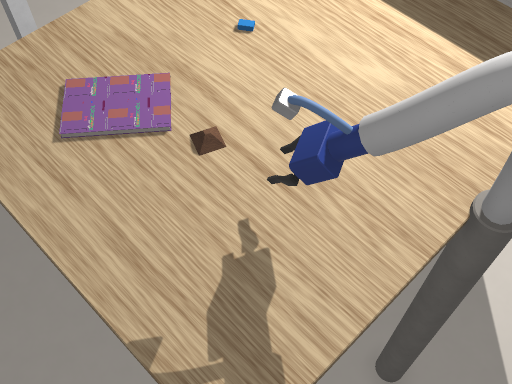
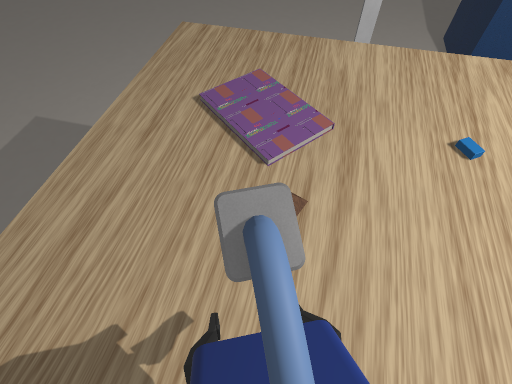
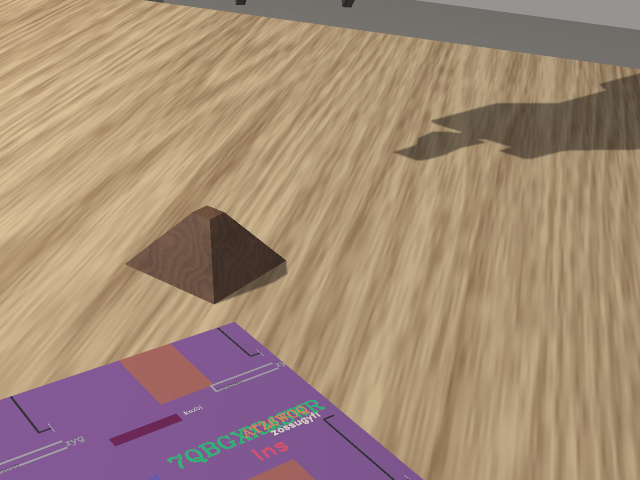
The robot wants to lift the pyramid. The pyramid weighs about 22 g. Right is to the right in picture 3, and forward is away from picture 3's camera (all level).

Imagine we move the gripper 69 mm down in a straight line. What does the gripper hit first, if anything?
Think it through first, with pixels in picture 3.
Path of the gripper's tip: (296, 0) to (289, 108)
Height above the table: 89 mm to 20 mm
Nothing is in the way.
Answer: Nothing
